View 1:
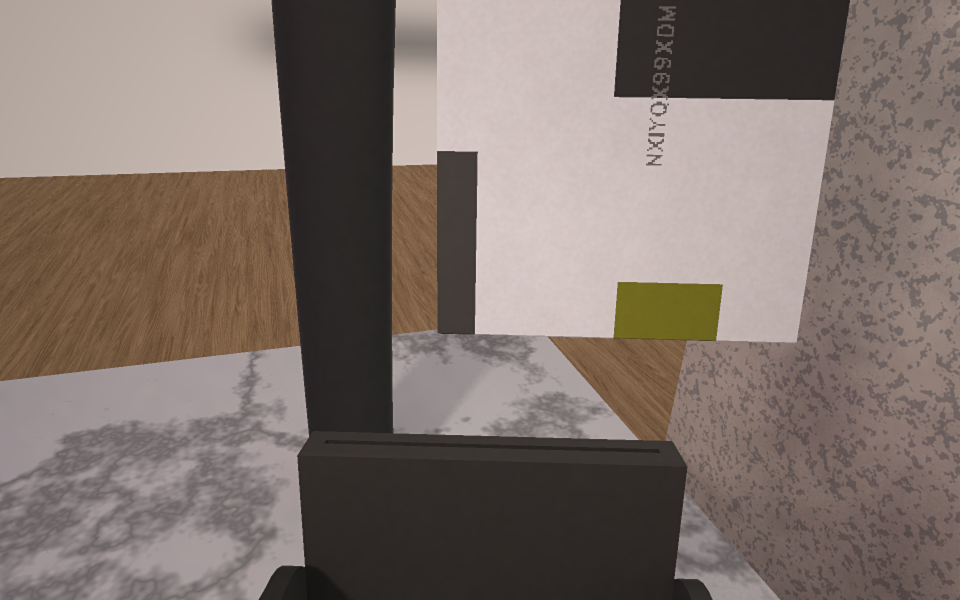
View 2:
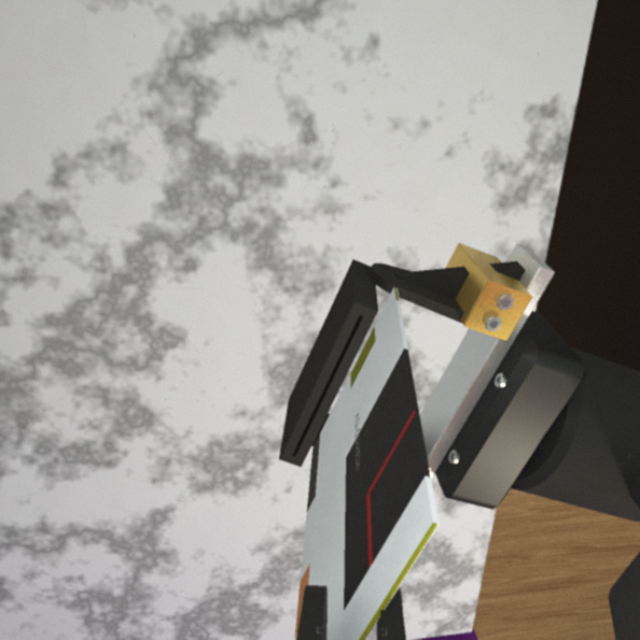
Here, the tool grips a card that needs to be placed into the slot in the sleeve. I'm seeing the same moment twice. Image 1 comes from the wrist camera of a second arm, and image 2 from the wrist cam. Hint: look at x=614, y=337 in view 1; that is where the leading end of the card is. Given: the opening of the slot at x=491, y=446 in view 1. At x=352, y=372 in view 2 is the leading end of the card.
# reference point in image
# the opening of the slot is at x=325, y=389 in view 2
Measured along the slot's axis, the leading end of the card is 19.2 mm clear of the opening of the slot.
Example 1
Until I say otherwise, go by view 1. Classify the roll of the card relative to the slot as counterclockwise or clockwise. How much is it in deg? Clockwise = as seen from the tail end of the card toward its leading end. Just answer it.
0°
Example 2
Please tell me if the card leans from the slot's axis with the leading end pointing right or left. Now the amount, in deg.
0°
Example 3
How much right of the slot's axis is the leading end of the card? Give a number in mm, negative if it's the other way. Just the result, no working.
18
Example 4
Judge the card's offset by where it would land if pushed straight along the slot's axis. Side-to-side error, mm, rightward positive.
18 mm
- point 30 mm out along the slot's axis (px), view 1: x=495, y=264
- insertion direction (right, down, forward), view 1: [-0.02, 0.97, 0.26]
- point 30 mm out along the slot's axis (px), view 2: x=322, y=447
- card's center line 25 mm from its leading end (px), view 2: x=352, y=424
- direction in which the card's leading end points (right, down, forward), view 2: [0.01, -0.41, 0.91]
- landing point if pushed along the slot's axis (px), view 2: x=352, y=341
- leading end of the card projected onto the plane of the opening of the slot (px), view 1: x=605, y=451
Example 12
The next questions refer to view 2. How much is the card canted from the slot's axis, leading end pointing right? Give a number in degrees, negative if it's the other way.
0
